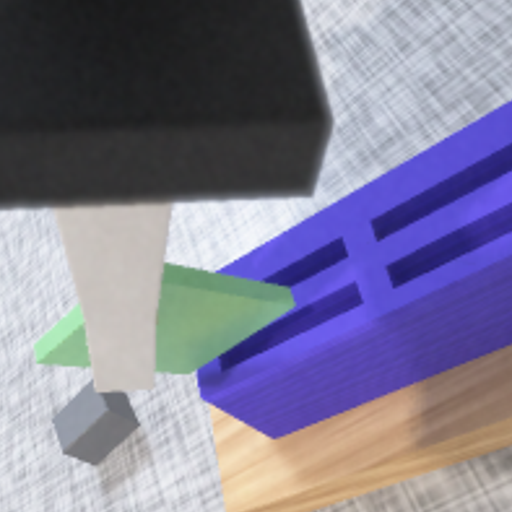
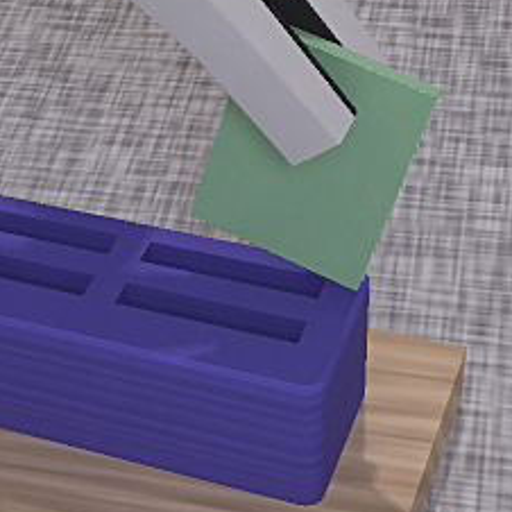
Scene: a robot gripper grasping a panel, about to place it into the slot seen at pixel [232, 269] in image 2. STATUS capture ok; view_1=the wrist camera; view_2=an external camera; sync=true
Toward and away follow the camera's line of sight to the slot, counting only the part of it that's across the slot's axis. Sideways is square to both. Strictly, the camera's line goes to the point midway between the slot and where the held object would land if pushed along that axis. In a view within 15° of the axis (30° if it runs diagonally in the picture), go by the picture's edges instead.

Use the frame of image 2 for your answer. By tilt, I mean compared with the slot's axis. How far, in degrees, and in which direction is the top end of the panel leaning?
18° to the right
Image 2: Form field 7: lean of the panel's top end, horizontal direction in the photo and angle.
Right, 18°
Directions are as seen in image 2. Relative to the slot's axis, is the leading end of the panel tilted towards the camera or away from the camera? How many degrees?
towards, 7°
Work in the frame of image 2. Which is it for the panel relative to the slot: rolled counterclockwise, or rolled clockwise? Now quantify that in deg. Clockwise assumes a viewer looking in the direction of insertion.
clockwise, 2°
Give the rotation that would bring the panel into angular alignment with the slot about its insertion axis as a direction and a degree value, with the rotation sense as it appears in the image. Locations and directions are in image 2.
anticlockwise 2 deg
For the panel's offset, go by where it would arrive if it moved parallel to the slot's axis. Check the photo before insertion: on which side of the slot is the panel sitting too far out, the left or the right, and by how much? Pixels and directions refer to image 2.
The right, 9.4 mm
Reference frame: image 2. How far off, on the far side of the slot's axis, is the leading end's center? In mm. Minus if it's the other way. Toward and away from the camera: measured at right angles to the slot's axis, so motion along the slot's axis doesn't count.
-2.7
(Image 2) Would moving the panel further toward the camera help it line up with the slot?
No
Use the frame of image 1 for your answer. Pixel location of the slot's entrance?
[285, 328]
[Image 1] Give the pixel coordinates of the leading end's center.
[236, 334]
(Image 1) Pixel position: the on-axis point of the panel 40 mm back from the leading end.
[107, 317]
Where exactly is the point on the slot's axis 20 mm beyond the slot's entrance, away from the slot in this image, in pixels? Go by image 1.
[242, 294]
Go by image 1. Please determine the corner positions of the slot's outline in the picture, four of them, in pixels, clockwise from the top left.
[217, 350], [356, 280], [363, 303], [221, 372]
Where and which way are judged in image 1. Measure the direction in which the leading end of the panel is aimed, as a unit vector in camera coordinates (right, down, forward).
[0.77, 0.04, 0.63]
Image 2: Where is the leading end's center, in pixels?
[275, 248]
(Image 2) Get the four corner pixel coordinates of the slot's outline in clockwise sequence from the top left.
[150, 241], [327, 278], [318, 298], [139, 261]
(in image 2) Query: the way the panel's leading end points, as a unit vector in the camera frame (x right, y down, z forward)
[-0.24, 0.80, 0.55]
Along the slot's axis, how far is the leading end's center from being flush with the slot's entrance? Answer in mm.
8.0 mm
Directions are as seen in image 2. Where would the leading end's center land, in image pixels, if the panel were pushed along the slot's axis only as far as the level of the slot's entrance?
[275, 276]
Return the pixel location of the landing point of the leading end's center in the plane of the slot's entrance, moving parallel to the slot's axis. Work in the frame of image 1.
[253, 346]
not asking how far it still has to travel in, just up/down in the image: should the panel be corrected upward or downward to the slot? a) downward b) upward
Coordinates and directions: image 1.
b
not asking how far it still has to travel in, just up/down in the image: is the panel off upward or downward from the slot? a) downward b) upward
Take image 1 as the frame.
a
